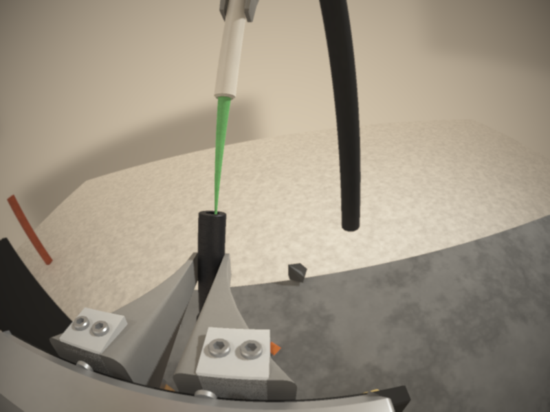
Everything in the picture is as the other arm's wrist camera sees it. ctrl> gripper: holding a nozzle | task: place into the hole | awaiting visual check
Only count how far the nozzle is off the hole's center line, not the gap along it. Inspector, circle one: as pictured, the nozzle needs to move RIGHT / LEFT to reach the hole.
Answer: Left
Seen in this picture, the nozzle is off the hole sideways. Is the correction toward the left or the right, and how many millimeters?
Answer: Toward the left, 1.5 mm
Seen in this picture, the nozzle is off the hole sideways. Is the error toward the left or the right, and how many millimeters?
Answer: Toward the right, 1.5 mm
